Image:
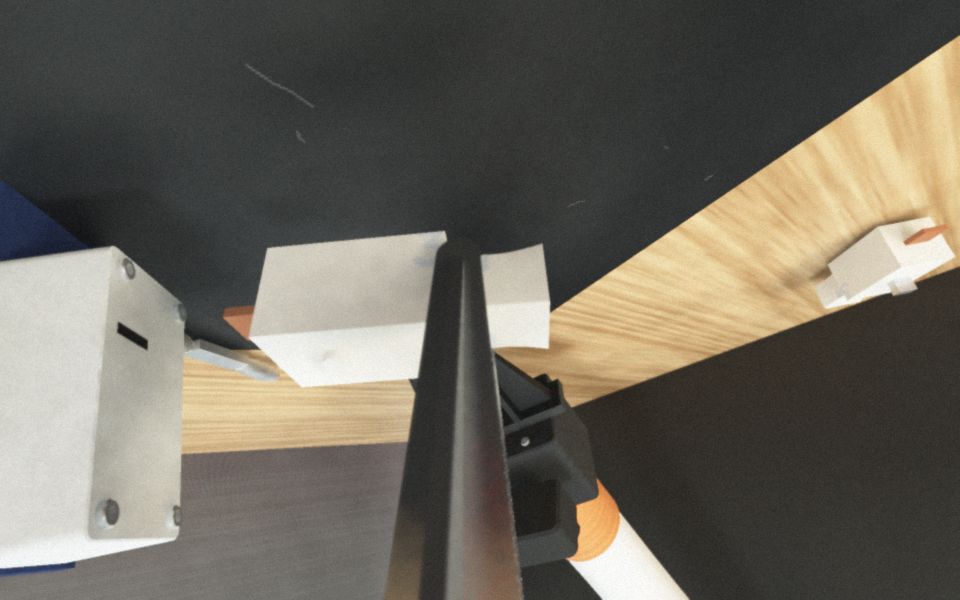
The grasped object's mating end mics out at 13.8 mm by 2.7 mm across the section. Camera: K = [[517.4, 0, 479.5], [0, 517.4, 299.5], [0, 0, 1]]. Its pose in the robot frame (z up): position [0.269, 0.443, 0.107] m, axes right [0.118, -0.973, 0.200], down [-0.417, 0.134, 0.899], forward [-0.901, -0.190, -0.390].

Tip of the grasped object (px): x=236, y=325
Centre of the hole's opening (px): x=133, y=336
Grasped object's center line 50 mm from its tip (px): x=419, y=309
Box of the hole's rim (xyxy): [116, 321, 148, 351]
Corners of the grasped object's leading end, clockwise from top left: x=224, y=309, x=249, y=332, x=247, y=340, x=222, y=317
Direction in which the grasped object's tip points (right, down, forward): [-0.99, 0.09, 0.06]
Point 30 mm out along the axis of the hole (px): x=251, y=317
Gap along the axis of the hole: 25.5 mm
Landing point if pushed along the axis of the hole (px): x=136, y=341

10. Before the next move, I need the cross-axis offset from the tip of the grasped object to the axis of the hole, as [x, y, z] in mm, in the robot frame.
[1.5, 0.1, -0.8]

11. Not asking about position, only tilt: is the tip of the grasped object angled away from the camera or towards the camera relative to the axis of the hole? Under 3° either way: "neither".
Away

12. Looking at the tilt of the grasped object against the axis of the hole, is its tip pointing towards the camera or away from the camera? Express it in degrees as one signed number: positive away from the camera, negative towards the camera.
11.3

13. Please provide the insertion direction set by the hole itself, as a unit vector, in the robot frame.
[-0.07, 1.00, 0.00]

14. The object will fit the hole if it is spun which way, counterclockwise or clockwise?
counterclockwise

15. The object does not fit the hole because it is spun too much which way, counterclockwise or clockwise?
clockwise

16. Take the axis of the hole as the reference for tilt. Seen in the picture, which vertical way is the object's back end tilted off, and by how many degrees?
Down, 4.1°

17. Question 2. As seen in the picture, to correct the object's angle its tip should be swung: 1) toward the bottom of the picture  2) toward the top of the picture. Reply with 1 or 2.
1

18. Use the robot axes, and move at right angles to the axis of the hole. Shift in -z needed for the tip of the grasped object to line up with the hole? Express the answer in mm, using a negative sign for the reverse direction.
0.8

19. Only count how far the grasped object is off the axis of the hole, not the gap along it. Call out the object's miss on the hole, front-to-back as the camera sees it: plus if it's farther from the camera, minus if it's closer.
+1.0 mm

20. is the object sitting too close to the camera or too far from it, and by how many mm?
too far from the camera, 1.0 mm

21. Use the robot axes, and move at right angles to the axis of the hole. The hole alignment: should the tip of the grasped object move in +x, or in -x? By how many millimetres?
+x, 1.5 mm

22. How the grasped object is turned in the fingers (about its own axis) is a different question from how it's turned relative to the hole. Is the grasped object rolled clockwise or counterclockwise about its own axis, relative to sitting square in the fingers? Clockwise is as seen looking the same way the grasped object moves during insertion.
Counterclockwise
